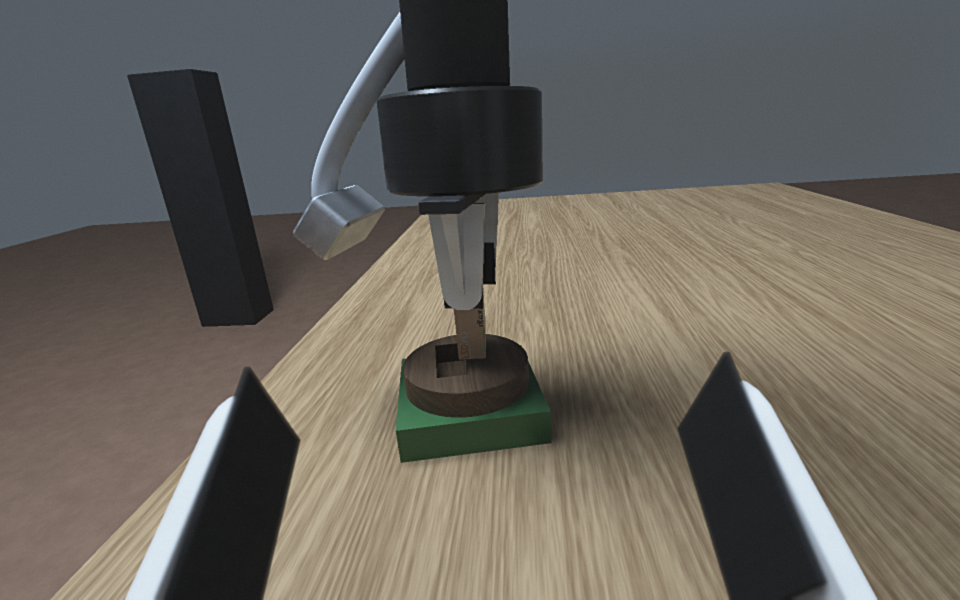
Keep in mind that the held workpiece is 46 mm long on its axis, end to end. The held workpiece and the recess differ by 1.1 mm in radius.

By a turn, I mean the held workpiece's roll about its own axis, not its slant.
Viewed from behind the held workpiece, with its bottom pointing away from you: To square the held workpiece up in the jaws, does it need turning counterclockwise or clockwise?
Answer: clockwise
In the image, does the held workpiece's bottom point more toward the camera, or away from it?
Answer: away
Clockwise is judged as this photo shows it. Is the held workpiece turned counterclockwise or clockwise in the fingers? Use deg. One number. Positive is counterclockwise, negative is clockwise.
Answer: 10
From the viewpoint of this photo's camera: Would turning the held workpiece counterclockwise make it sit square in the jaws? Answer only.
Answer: no
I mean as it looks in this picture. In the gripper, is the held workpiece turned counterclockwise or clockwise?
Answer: counterclockwise
